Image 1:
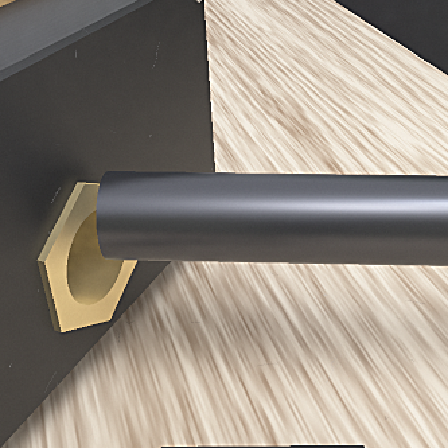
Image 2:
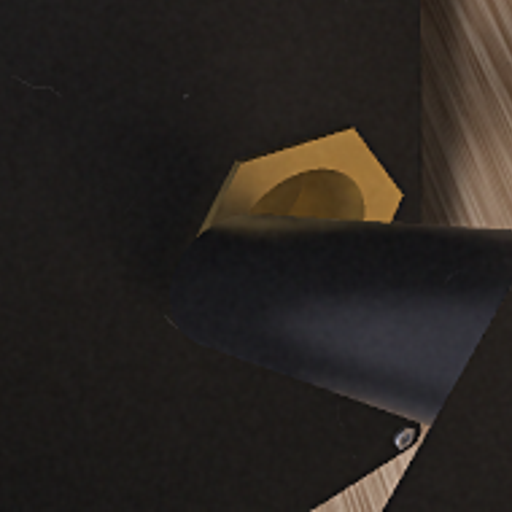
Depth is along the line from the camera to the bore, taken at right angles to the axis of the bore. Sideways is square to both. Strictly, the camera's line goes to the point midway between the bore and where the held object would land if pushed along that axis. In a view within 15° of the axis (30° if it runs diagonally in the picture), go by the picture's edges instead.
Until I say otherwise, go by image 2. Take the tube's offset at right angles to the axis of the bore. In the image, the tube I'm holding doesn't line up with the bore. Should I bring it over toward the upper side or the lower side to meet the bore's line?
upper

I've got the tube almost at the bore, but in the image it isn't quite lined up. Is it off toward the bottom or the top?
bottom

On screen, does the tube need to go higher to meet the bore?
Yes

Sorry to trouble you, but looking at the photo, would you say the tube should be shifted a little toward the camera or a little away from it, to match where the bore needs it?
away

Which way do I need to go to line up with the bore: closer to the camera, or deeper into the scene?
Deeper into the scene.

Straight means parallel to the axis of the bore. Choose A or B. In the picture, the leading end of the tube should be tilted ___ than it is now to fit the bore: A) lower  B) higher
B

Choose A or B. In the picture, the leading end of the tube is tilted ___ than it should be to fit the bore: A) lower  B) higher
A

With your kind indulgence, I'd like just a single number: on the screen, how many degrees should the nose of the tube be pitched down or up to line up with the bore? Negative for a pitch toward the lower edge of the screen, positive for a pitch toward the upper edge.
+11°

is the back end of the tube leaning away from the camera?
no

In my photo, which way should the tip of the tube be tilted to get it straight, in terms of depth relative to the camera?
Toward the camera
